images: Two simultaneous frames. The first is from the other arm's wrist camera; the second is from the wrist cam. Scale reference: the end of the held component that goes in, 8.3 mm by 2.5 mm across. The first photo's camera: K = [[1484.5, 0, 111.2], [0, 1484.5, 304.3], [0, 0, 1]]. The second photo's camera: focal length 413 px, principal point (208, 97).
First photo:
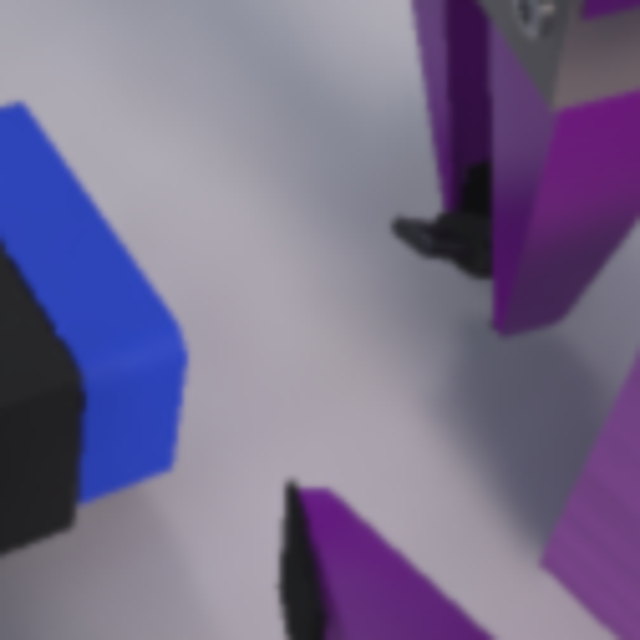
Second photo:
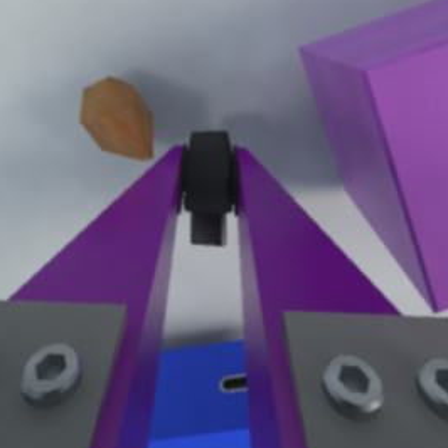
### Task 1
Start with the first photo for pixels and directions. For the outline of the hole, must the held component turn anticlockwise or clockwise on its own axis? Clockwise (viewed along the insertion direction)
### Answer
anticlockwise
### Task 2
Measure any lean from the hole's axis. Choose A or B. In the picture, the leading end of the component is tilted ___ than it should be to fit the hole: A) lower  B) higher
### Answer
B
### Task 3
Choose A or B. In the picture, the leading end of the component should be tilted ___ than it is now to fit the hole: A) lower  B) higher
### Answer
A
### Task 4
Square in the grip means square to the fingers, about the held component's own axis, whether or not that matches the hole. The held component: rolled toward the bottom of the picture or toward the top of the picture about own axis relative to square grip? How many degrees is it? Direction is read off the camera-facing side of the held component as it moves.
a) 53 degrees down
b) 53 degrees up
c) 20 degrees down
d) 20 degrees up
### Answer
d
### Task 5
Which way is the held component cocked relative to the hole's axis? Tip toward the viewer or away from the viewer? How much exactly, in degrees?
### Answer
11 degrees toward
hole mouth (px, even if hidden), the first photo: (136, 343)
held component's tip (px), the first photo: (410, 236)
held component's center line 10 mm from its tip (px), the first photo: (474, 245)
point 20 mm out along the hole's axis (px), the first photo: (290, 289)
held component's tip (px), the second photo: (207, 244)
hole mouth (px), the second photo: (240, 382)
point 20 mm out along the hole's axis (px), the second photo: (225, 308)
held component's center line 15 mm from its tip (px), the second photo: (209, 175)
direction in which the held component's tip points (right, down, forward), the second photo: [-0.02, 0.98, -0.19]
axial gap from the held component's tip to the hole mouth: 37.1 mm
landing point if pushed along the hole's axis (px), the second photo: (237, 387)
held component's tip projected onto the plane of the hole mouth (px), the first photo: (133, 332)
